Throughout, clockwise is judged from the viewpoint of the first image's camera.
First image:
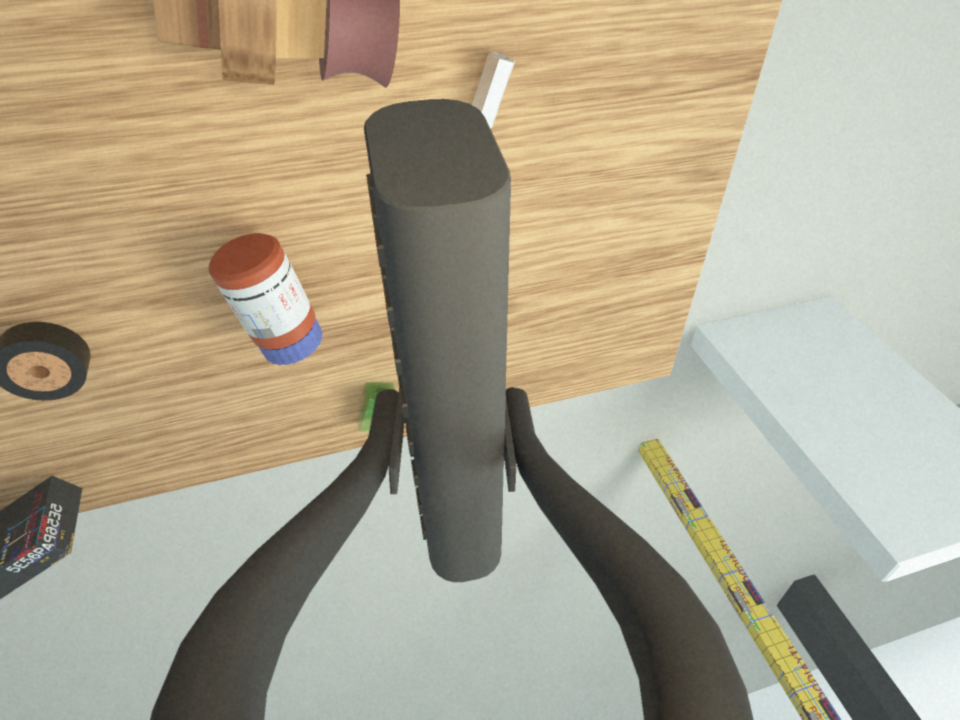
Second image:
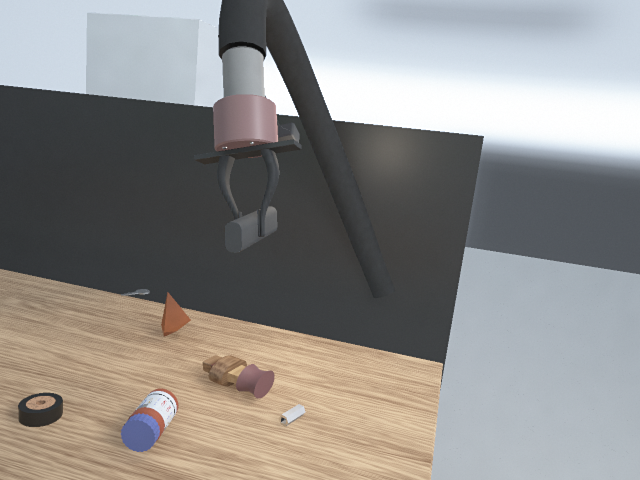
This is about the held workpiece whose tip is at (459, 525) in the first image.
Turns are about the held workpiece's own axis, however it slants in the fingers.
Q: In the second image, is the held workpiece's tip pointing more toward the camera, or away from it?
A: toward
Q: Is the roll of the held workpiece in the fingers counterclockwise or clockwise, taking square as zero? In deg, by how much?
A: counterclockwise, 9°
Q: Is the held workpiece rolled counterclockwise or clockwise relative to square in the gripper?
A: counterclockwise
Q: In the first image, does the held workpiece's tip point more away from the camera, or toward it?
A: away
